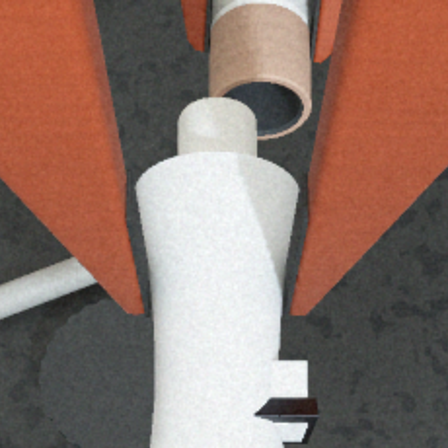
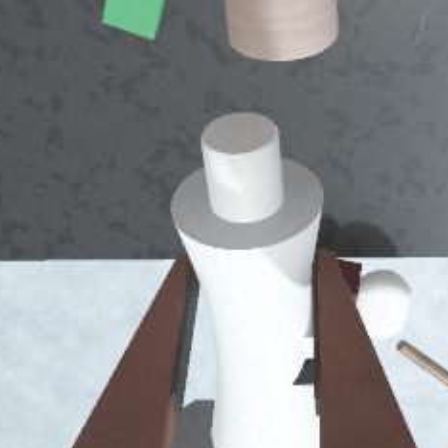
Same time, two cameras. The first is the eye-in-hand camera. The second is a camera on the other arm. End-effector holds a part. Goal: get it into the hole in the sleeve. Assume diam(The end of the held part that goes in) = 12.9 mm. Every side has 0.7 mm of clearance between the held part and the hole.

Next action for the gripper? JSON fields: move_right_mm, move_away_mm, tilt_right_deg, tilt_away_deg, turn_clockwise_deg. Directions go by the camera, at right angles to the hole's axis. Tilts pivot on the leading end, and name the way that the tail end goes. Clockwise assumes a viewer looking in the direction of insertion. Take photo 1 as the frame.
{"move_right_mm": 7.4, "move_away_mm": 12.8, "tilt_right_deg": 0, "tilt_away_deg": -2, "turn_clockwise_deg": 0}
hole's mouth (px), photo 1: (260, 110)
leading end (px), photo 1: (217, 120)
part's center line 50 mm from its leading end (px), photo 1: (216, 411)
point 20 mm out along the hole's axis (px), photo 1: (261, 208)
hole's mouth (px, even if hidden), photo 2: (283, 36)
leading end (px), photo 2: (239, 132)
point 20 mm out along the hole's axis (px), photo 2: (290, 135)
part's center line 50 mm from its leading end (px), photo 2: (264, 342)
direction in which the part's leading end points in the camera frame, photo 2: [-0.07, -0.84, -0.55]
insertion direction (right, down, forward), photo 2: [-0.07, -0.85, -0.52]
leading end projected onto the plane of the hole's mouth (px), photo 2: (232, 73)
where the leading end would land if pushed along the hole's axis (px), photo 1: (217, 62)
